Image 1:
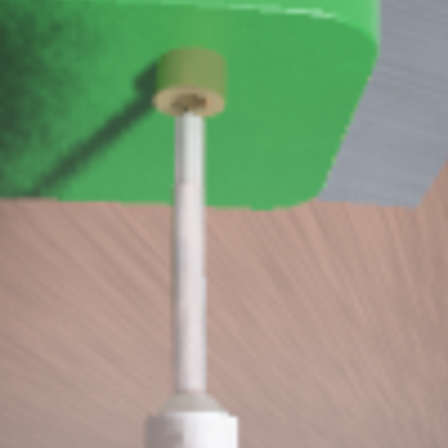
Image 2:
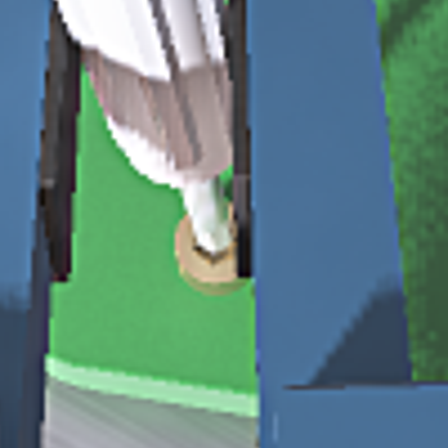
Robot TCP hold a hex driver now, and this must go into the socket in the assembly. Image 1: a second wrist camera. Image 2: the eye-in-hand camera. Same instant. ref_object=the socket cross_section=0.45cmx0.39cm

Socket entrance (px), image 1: [189, 102]
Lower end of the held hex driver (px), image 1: [188, 119]
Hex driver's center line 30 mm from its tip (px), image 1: [189, 342]
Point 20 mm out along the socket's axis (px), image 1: [181, 246]
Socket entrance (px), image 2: [216, 242]
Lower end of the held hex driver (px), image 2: [215, 235]
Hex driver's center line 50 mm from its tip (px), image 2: [173, 89]
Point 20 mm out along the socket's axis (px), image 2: [211, 190]
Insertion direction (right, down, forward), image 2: [-0.01, 0.38, 0.93]
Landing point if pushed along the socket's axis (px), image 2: [215, 241]
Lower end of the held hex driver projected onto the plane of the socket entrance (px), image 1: [189, 103]
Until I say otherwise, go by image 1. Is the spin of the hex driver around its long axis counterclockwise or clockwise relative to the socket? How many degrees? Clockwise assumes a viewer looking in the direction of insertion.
Unclear from this view: probably between 7 degrees counterclockwise and 37 degrees counterclockwise. A closer look or another angle would help.
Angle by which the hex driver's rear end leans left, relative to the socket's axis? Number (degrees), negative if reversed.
-3
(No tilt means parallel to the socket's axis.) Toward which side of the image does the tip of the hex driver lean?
Left
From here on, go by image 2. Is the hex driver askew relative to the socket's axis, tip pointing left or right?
Right
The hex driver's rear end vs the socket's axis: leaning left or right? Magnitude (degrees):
Left, 3 degrees
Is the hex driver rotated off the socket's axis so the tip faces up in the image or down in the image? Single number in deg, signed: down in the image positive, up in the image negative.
-1
